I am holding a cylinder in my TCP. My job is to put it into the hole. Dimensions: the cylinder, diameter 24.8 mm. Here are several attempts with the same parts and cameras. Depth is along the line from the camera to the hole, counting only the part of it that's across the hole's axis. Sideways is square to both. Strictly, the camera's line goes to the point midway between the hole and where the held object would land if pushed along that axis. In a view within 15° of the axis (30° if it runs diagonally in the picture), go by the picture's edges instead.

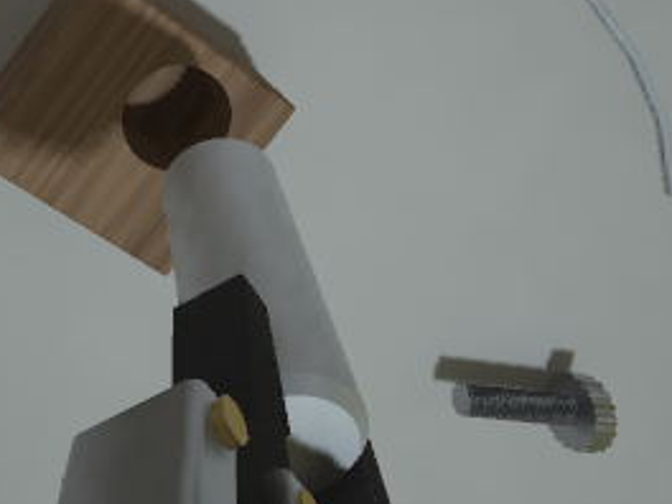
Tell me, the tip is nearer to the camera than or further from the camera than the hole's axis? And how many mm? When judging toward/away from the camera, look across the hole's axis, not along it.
3.6 mm further
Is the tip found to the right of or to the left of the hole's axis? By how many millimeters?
0.5 mm right
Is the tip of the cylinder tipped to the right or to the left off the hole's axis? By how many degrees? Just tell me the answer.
10° right
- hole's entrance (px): [177, 118]
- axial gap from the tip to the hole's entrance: 30.6 mm

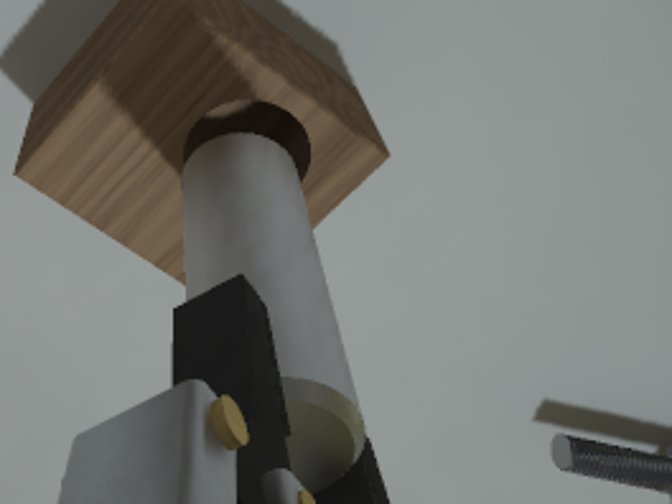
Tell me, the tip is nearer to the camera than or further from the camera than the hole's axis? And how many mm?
1.1 mm further
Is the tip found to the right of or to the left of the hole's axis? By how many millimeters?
2.6 mm left
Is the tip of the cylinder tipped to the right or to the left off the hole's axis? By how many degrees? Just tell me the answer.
1° right
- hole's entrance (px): [246, 156]
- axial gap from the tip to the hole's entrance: 5.3 mm

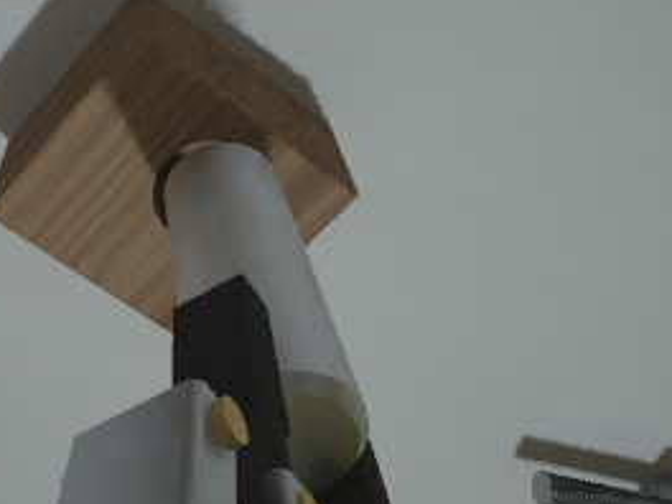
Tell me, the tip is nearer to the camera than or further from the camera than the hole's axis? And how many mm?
4.0 mm nearer
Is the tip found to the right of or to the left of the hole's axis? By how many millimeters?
1.2 mm right
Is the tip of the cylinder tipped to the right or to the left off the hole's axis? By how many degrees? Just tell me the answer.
4° left
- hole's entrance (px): [215, 195]
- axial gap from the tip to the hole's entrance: 2.8 mm

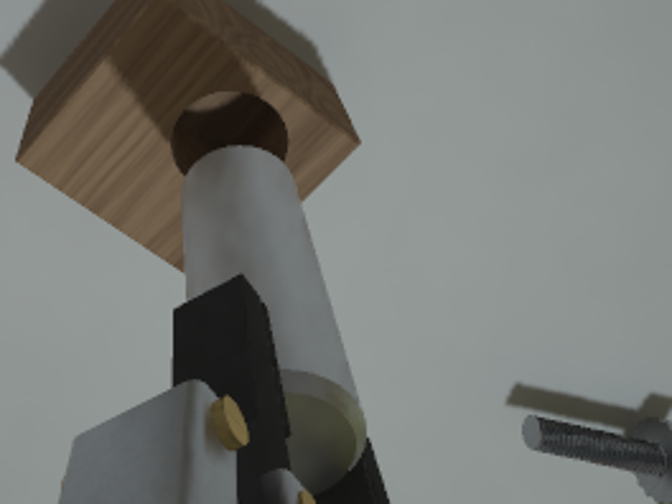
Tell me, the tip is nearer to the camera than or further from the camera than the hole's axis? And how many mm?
0.0 mm
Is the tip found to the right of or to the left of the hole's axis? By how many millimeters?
0.0 mm
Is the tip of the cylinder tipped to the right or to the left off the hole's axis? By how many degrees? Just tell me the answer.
0°
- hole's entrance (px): [229, 143]
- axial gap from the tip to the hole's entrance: 19.6 mm

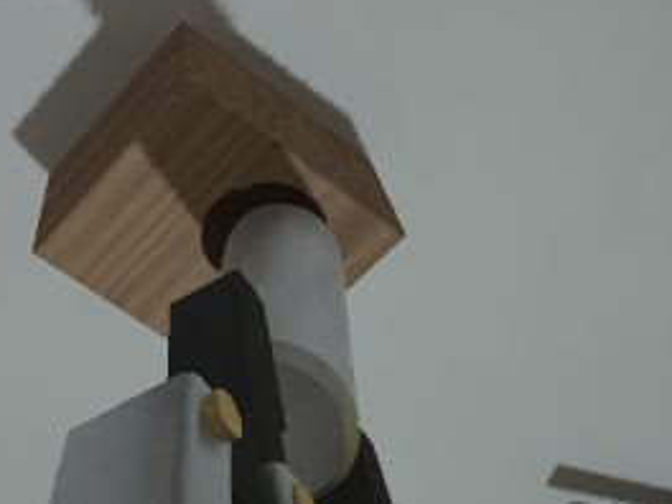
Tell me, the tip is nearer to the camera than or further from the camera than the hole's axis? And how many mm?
3.3 mm further
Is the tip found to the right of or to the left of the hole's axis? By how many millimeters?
3.2 mm right
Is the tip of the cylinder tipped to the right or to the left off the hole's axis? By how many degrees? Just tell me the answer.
7° right
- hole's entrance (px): [263, 235]
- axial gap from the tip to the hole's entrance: 3.6 mm
